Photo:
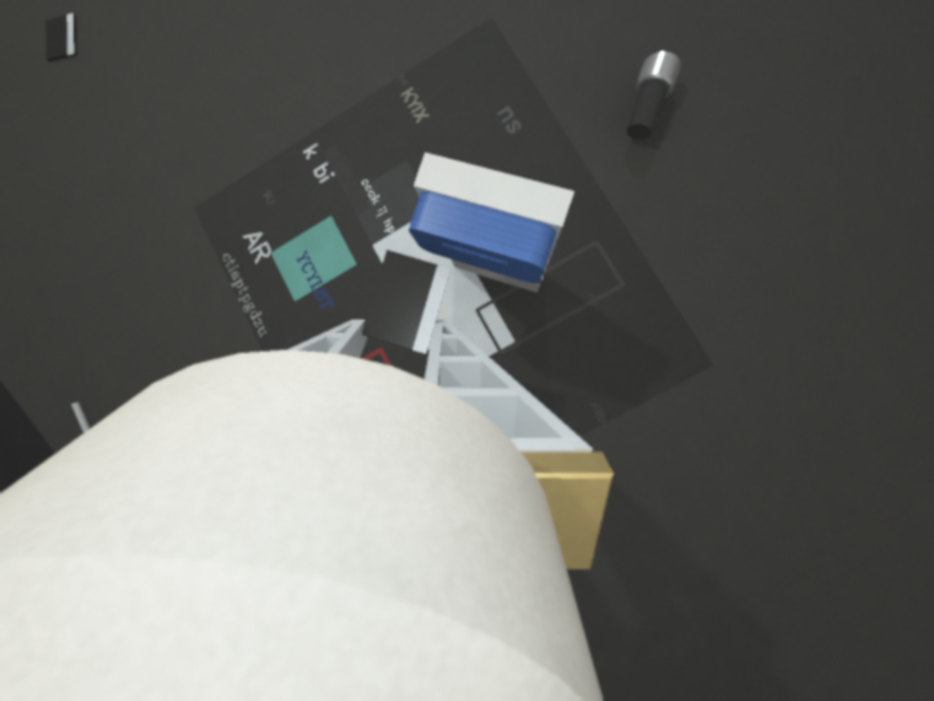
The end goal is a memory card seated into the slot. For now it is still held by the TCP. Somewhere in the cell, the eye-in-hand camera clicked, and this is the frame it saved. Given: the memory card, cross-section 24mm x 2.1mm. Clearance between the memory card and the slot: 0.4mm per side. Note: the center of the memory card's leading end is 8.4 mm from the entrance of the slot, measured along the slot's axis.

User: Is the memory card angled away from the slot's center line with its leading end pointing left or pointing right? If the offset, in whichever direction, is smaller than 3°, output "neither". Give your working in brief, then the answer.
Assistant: Leading end at [419, 259]
30 mm back along its center line: [395, 339]
If it were straight, that would be at [392, 337]
The difference has a component of 3.5 px right
At about 2.81 px/mm, that's 3.5 / 2.81 = 1.2 mm
Its rear end leans asin(1.2 / 30) = 2° that way, so its leading end points left
Answer: neither
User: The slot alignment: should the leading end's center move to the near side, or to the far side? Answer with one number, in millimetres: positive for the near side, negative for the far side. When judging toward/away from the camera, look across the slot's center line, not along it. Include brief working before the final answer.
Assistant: Leading end at [419, 259], slot at [473, 253]
Gap along the axis ≈ 8.4 mm
Pushed straight in, it lands at [426, 237]
Its miss has a component of 1.4 px to the far side
Scale that way ≈ 0.73 px/mm
Offset = 1.4 / 0.73 = 1.9 mm
Answer: 1.9
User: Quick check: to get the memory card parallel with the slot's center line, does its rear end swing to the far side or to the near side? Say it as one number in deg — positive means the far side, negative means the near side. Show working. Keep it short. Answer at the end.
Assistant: If it were straight, the memory card would be seen about 79° from end-on
It's seen about 78° from end-on
Its rear end leans 79 - 78 = 1° to the near side, so its leading end points to the far side
Answer: 1
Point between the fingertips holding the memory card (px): [400, 329]
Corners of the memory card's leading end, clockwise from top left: [386, 249], [450, 268], [450, 269], [387, 250]
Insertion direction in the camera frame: [0.32, -0.95, 0.02]
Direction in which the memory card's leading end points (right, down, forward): [0.28, -0.96, 0.03]
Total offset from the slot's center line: 18.1 mm
